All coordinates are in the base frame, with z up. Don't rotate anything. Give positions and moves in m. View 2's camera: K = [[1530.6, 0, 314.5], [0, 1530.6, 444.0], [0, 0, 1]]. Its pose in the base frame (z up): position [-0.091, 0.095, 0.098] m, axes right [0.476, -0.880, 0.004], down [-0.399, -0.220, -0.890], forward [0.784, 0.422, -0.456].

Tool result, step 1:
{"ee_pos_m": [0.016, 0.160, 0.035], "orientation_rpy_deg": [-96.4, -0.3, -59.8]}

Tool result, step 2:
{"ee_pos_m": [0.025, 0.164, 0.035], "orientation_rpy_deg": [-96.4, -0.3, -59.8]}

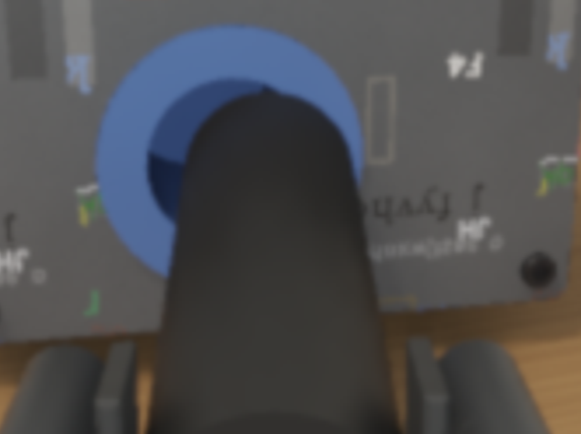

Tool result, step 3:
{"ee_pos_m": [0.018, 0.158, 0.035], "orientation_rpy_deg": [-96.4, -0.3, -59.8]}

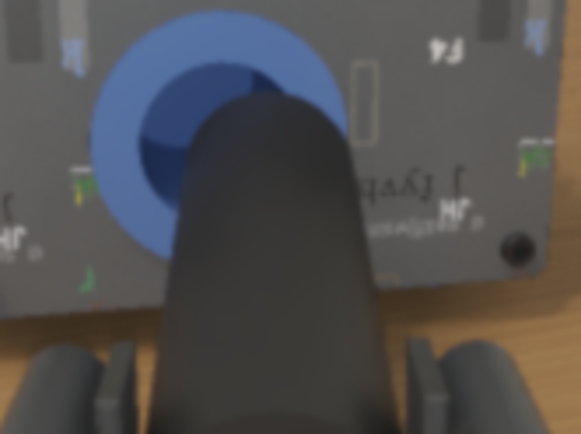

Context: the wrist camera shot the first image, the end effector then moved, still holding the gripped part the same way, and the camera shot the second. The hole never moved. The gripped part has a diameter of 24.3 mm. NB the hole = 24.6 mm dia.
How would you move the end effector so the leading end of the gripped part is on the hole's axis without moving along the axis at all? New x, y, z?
[0.015, 0.162, 0.036]

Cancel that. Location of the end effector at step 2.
[0.025, 0.164, 0.035]
